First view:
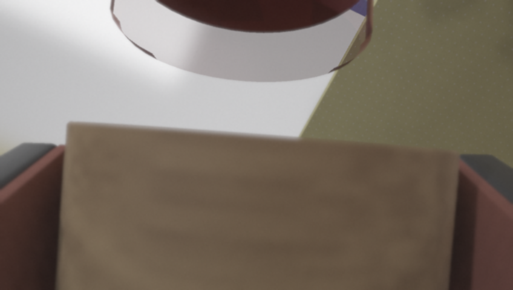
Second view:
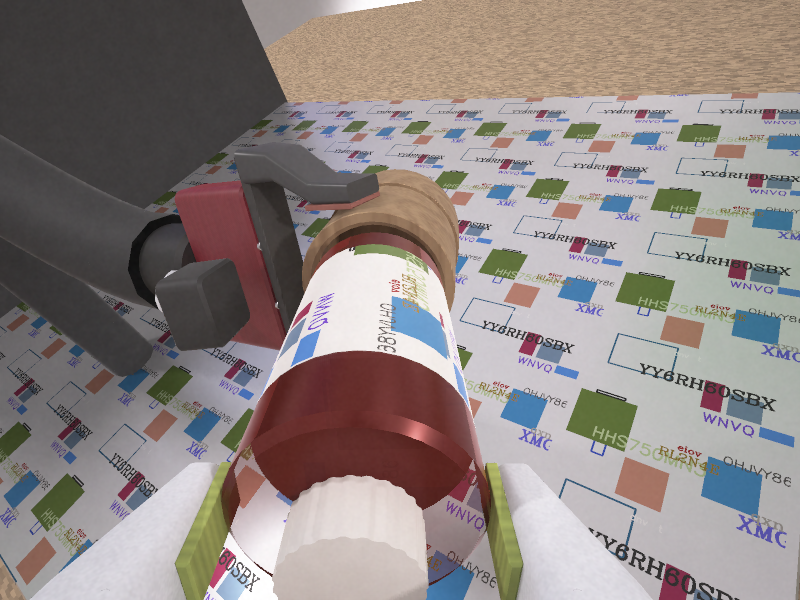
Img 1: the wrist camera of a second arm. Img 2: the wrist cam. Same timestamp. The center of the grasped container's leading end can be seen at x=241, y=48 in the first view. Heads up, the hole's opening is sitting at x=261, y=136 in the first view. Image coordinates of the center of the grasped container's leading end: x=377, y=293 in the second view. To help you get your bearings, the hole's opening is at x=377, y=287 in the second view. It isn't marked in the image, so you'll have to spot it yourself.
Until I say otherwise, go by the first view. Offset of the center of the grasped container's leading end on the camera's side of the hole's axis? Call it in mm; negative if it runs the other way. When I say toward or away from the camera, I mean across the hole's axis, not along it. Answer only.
-4.5
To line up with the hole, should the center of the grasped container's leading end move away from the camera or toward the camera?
Toward
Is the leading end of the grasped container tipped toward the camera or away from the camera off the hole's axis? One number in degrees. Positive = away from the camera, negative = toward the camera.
-7.2
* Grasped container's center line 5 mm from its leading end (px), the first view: x=243, y=25
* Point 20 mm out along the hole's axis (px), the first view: x=269, y=37
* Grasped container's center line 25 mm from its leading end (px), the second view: x=374, y=324
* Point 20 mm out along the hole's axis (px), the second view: x=369, y=308
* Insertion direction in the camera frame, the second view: [0.12, -0.45, 0.89]
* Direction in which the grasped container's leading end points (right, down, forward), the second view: [-0.01, -0.43, 0.90]
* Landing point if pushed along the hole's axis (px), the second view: x=384, y=274
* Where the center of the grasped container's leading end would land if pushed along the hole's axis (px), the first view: x=235, y=135
